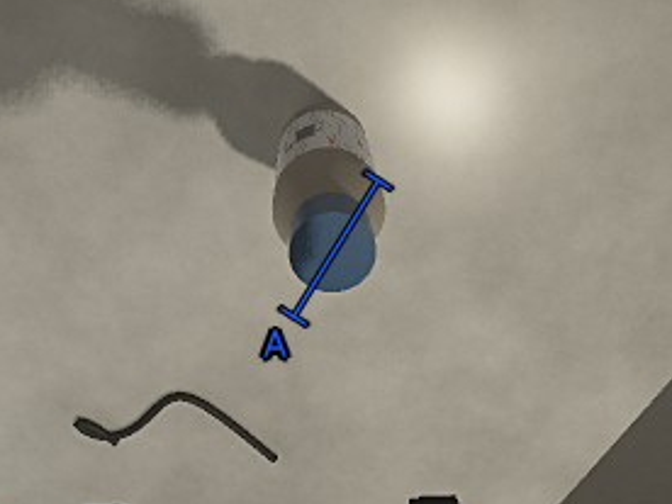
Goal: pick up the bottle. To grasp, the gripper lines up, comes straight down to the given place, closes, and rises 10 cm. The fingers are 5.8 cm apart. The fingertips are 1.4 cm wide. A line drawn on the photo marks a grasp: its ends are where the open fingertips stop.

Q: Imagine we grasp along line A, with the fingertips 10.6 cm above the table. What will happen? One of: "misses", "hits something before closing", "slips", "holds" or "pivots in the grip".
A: holds
